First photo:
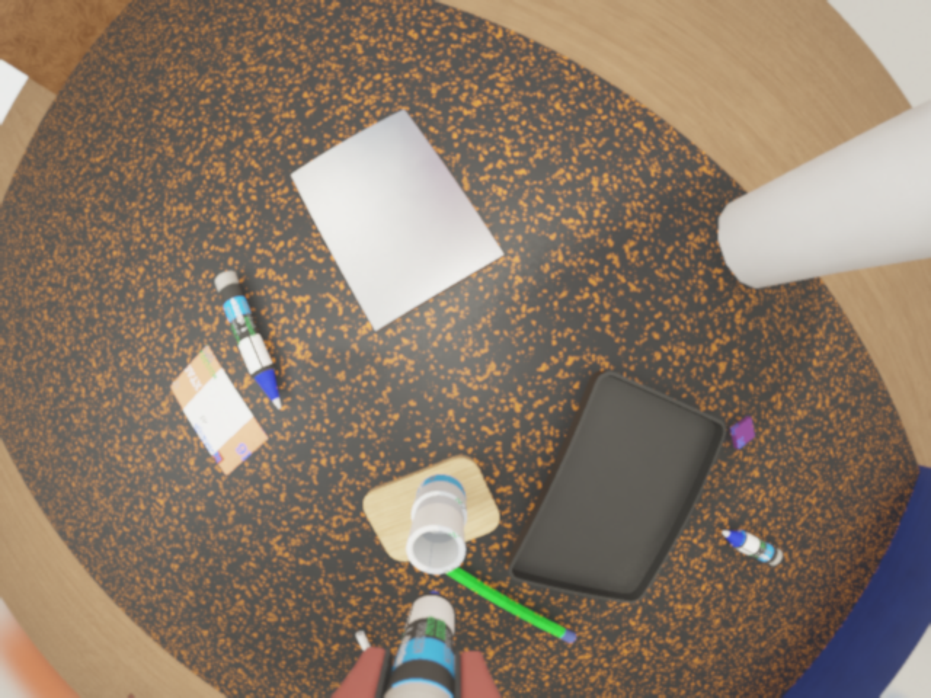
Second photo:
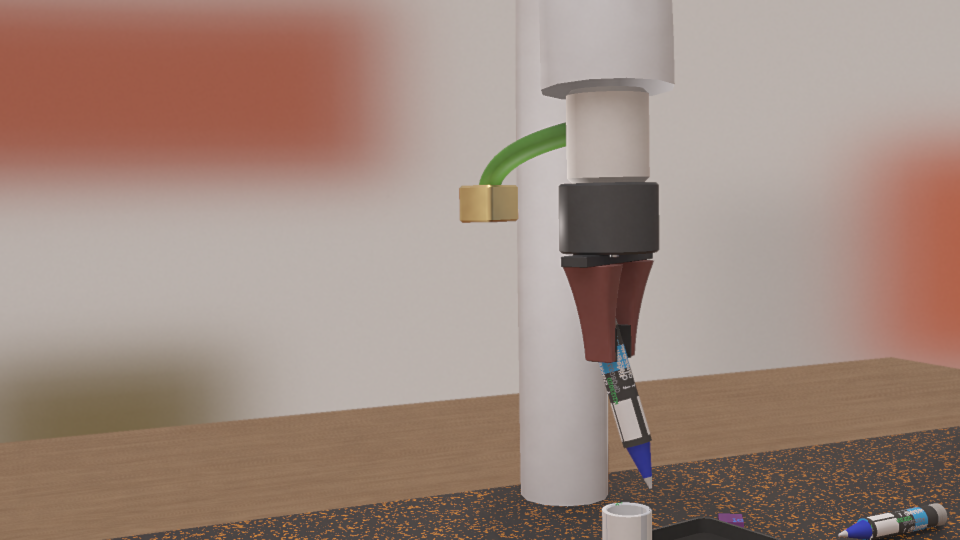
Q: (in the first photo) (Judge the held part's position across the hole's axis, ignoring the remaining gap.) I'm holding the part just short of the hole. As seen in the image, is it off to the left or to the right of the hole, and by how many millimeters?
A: To the right, 1.4 mm
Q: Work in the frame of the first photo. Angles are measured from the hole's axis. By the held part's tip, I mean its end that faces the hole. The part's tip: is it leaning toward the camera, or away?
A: away
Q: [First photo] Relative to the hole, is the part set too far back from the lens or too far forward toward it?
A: Too far back from the lens, 15.2 mm.
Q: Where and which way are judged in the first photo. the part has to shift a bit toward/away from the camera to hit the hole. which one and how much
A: toward, 15.2 mm
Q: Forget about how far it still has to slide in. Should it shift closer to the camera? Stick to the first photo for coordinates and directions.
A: Yes
